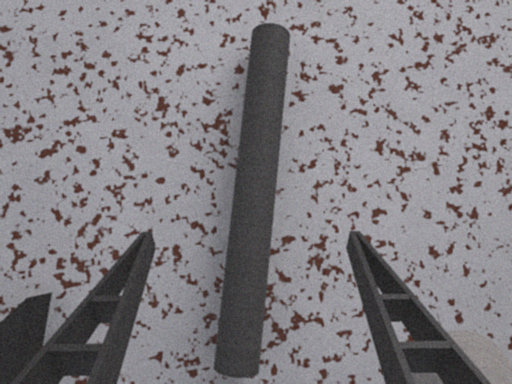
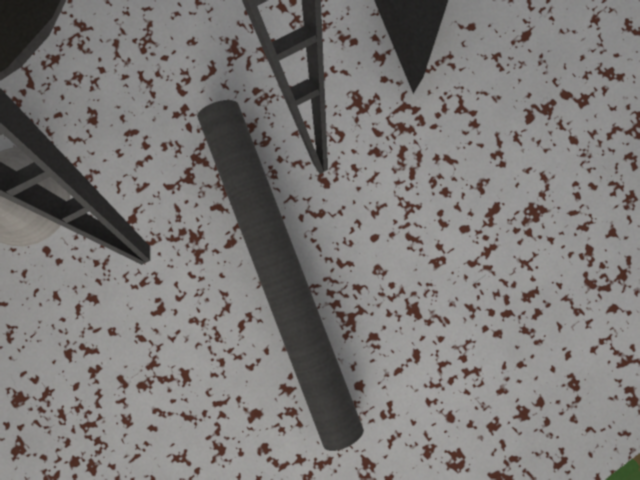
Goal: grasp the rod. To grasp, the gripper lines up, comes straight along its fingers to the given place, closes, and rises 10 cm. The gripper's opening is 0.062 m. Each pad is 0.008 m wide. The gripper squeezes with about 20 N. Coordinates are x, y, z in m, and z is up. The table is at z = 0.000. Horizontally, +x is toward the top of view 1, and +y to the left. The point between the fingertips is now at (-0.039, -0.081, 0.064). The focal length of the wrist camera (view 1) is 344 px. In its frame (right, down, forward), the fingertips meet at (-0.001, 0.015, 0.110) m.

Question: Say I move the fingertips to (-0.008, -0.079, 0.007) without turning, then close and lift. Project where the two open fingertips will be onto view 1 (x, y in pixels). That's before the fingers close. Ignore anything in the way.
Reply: (184, 180) and (309, 180)

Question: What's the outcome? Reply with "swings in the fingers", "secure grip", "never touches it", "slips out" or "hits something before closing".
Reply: secure grip

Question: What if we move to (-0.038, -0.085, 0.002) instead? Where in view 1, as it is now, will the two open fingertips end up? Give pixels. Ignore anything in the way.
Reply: (197, 240) and (322, 240)

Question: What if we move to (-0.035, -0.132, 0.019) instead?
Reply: (296, 233) and (433, 233)

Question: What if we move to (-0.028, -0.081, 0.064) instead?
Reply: (155, 204) and (346, 204)

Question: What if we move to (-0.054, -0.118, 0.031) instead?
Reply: (266, 279) and (417, 278)

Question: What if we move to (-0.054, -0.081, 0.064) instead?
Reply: (151, 290) and (350, 289)

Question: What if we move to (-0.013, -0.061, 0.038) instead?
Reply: (126, 176) and (279, 176)

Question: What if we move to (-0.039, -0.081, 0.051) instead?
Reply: (164, 241) and (338, 240)
